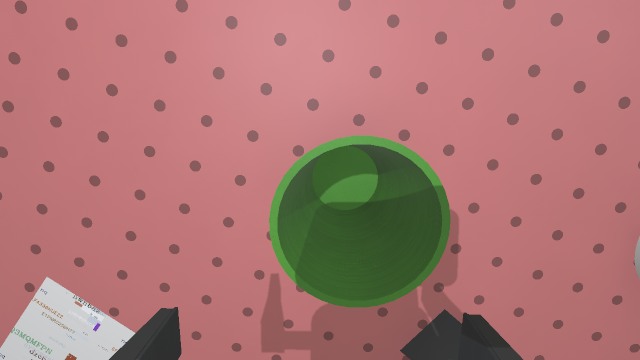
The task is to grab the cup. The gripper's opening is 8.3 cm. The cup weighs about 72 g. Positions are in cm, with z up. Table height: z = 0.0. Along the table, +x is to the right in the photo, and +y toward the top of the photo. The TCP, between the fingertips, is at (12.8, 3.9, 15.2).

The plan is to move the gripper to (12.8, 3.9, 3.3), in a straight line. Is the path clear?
No.

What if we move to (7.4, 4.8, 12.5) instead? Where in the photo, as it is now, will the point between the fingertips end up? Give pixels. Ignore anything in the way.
(175, 261)

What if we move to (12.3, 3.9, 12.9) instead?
(308, 291)

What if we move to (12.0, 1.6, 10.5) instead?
(303, 309)
